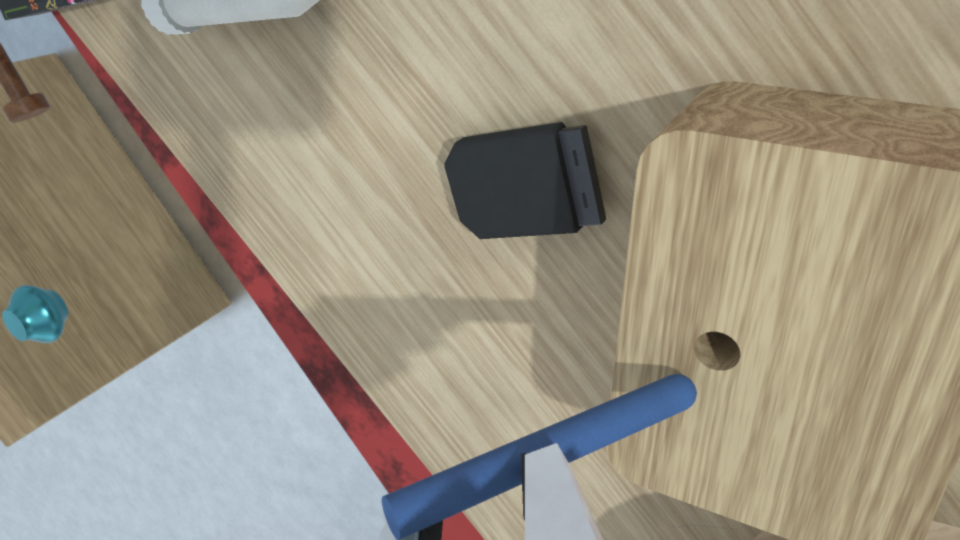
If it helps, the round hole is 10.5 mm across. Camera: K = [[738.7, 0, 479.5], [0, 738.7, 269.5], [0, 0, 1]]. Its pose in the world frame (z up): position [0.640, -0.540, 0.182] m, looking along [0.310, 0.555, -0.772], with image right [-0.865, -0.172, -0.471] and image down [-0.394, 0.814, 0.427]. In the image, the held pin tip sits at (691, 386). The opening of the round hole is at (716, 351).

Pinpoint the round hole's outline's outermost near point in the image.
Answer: (724, 333)
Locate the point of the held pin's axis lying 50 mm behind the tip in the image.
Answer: (512, 464)
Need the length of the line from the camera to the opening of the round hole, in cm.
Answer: 18.0 cm
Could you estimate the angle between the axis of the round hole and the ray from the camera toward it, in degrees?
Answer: 34°
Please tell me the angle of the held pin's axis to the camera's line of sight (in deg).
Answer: 53°
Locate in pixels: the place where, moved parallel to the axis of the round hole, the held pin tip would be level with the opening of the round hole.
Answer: (693, 381)
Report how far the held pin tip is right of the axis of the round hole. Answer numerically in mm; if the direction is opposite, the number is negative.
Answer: -2.0
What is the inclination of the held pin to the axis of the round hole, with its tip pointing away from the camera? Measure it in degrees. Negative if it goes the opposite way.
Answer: -8
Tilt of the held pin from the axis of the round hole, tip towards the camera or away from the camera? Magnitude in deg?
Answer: towards, 8°
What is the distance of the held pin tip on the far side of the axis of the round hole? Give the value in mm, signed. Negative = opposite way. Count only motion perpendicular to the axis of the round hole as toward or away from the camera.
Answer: 10.8
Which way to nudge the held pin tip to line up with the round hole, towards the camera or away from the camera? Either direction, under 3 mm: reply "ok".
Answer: towards
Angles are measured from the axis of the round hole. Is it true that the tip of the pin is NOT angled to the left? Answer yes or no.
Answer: yes
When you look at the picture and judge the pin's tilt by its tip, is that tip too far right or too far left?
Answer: The tip is too far right.
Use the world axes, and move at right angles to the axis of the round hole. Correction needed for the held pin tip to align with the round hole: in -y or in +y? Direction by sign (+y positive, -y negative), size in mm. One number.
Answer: -10.8
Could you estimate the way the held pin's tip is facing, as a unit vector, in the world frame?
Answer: [-0.52, -0.13, -0.84]
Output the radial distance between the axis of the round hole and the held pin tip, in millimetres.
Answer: 11.0 mm
